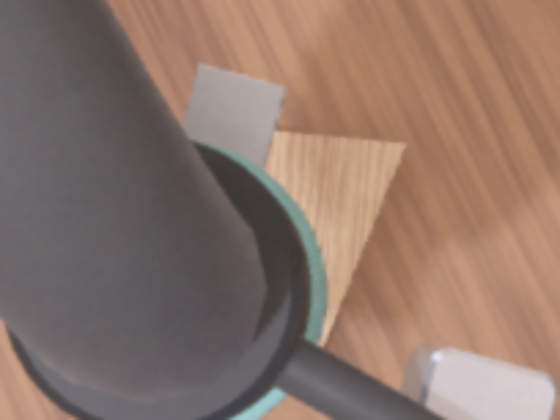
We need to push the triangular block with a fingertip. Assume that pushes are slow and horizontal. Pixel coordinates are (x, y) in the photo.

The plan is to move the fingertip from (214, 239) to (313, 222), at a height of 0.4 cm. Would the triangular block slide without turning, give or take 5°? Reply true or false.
true
